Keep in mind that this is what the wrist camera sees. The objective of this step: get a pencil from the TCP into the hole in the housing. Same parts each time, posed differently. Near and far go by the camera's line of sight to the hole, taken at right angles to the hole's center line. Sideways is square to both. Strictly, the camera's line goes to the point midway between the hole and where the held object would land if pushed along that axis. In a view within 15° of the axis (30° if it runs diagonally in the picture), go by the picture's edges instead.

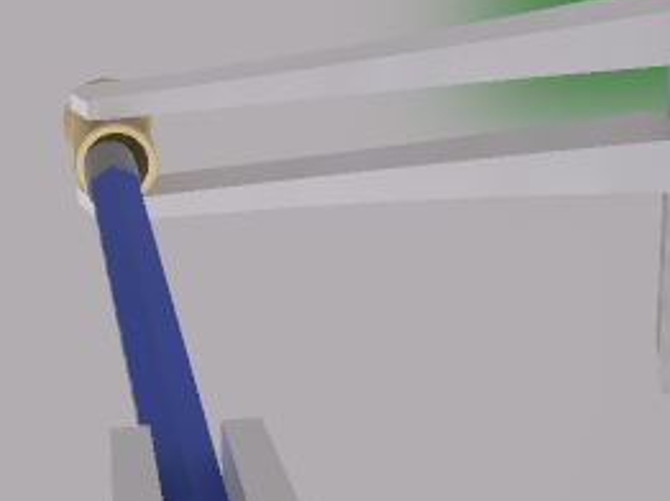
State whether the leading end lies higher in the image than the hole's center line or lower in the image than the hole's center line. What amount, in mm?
6.5 mm higher

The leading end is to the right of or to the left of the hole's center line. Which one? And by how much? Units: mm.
2.4 mm left

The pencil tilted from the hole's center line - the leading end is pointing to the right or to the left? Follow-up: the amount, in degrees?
3° left

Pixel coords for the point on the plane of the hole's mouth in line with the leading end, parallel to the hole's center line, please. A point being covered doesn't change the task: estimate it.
(101, 127)

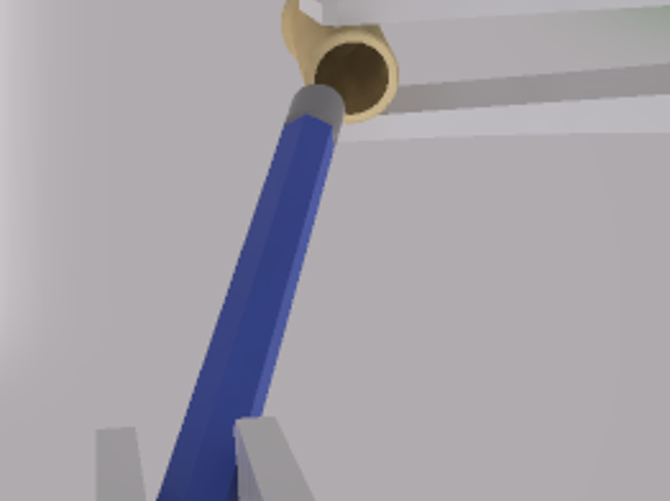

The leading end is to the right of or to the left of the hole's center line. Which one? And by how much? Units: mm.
5.8 mm left

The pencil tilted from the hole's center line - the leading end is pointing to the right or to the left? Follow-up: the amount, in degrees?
15° right

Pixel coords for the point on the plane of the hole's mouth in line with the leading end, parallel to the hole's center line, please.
(314, 89)

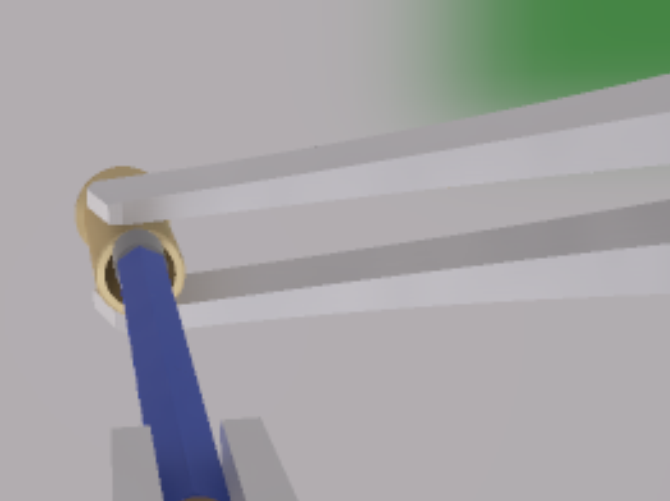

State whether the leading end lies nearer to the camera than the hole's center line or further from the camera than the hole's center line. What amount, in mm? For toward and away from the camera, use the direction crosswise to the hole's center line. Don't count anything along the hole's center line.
3.9 mm nearer

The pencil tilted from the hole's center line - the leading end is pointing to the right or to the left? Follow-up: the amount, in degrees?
1° right

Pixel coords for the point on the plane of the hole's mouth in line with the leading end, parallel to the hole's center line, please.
(137, 249)

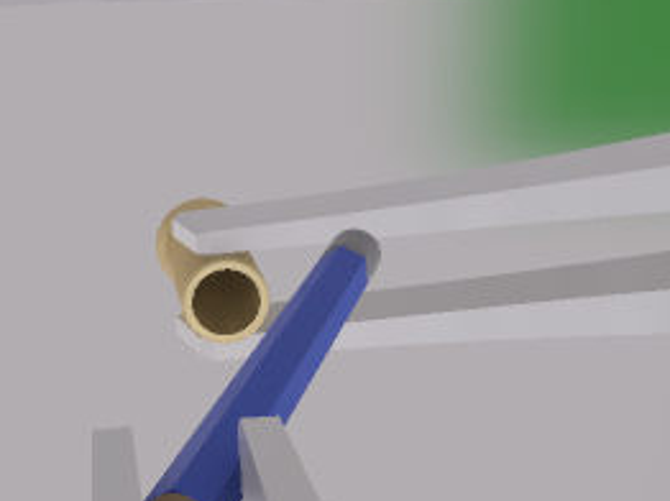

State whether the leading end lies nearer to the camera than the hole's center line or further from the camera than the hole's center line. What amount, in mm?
0.1 mm nearer

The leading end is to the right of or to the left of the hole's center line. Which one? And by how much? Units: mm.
21.3 mm right

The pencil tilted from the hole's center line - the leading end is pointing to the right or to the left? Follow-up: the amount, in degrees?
20° right

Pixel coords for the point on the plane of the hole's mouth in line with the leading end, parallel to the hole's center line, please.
(340, 233)

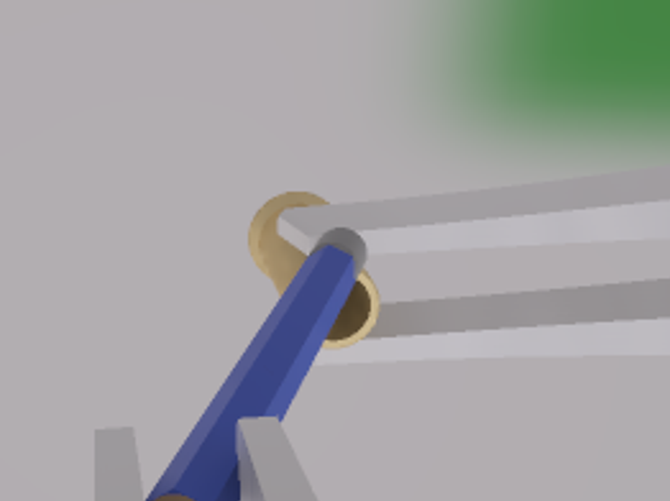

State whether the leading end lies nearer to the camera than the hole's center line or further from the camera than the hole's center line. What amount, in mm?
8.5 mm nearer

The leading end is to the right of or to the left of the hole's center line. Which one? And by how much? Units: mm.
5.4 mm right

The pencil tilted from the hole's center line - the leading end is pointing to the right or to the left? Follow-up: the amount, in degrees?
17° right

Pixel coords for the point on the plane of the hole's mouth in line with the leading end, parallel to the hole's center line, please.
(338, 245)

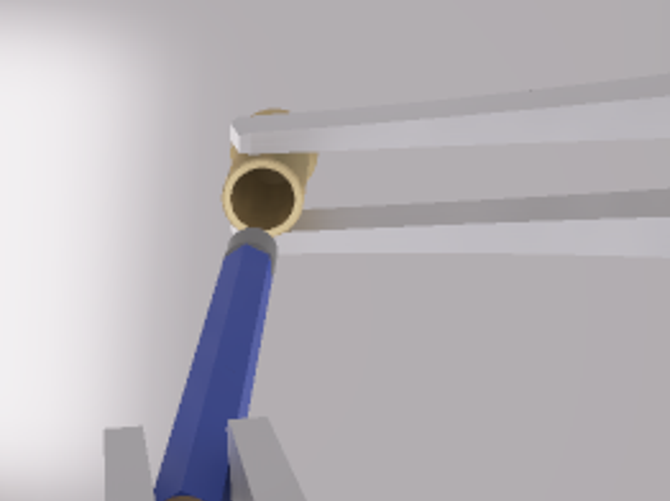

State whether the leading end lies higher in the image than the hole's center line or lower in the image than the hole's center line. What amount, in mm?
0.8 mm lower

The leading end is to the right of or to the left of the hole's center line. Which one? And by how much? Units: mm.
0.3 mm right

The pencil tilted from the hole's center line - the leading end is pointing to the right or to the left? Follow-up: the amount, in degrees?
0°

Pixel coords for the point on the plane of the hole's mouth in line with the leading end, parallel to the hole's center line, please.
(263, 203)
